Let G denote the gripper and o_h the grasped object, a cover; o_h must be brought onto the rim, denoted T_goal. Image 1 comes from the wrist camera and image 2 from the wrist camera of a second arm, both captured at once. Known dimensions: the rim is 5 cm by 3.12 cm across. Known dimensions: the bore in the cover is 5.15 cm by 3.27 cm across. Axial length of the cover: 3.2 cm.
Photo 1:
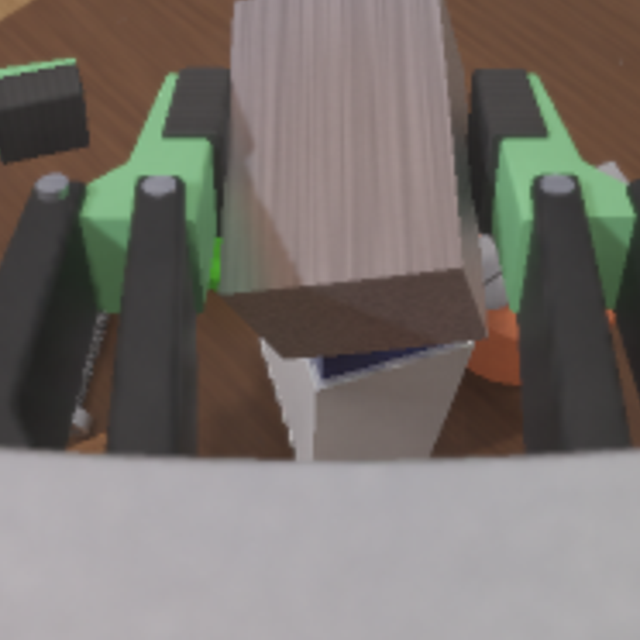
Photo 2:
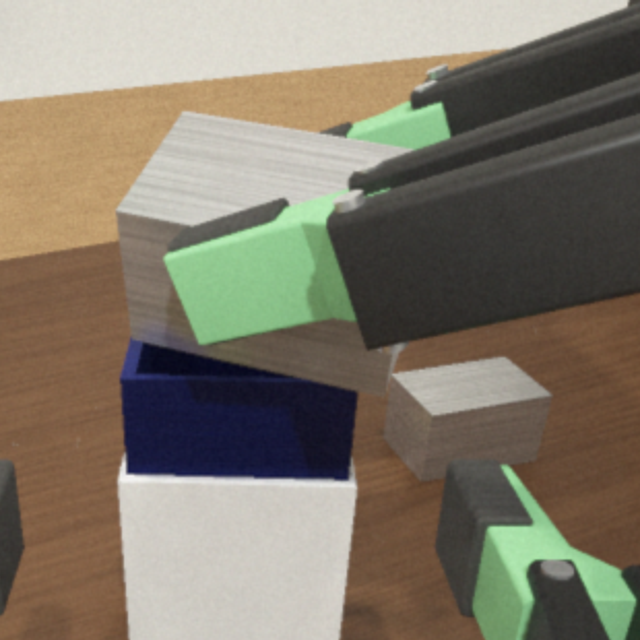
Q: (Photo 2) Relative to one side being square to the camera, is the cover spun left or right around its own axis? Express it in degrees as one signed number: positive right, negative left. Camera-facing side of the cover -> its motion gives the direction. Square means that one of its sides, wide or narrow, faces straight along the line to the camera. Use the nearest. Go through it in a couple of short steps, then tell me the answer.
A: Across its leading end, its midline runs from (162, 287) to (403, 339)
Square to the camera, that would run from (154, 309) to (406, 316)
So it's rolled about 15° left
Answer: -15
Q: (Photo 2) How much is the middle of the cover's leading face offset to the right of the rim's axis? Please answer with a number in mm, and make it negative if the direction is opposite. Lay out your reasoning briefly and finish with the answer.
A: Leading end at (279, 312), rim at (240, 347)
Gap along the axis ≈ 8.3 mm
Pushed straight on, it lands at (277, 347)
Its miss has a component of 37.2 px right
Scale that way ≈ 4.5 px/mm
Offset = 37.2 / 4.5 = 8.3 mm
Answer: 8.3
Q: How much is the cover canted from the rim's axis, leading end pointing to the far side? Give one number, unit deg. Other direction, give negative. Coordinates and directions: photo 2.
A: 17
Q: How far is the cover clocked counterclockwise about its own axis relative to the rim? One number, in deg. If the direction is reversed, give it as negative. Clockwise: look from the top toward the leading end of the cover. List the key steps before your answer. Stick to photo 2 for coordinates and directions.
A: Across its leading end, its midline runs from (162, 287) to (403, 339)
Matched to the rim, that would run from (154, 311) to (405, 313)
So it's rolled about 17° clockwise
Answer: -17
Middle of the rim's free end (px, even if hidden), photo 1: (362, 196)
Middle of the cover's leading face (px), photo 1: (379, 209)
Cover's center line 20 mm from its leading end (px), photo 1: (353, 156)
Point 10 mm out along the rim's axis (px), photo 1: (365, 168)
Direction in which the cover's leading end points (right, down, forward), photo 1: [0.26, 0.52, 0.81]
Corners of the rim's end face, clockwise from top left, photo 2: (136, 315), (347, 319), (359, 383), (119, 378)
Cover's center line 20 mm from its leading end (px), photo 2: (282, 235)
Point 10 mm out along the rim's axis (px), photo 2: (241, 305)
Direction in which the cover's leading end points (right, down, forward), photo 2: [0.03, 0.60, 0.80]
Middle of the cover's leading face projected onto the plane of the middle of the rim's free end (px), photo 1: (376, 231)
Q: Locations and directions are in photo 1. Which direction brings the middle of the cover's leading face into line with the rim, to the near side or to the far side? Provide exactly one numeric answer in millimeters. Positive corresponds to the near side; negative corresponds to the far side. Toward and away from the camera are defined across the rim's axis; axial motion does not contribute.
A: -7.5
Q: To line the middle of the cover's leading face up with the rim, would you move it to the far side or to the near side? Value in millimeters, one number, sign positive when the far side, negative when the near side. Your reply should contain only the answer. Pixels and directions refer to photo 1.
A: 7.5
